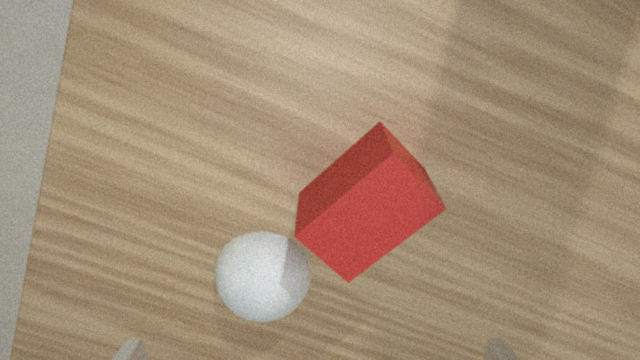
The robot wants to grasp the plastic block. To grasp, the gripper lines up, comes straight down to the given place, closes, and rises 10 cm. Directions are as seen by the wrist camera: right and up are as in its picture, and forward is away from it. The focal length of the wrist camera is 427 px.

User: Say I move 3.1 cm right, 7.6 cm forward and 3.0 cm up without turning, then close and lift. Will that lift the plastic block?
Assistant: No

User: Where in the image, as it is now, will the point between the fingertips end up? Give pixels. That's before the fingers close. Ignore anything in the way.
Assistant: (379, 230)

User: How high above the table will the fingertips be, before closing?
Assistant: 5.9 cm

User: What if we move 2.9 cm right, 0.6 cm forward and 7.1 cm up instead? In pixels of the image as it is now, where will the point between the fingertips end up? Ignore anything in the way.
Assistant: (404, 131)

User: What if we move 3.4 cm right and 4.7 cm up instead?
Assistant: (423, 204)

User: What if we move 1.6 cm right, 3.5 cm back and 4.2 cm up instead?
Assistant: (383, 236)
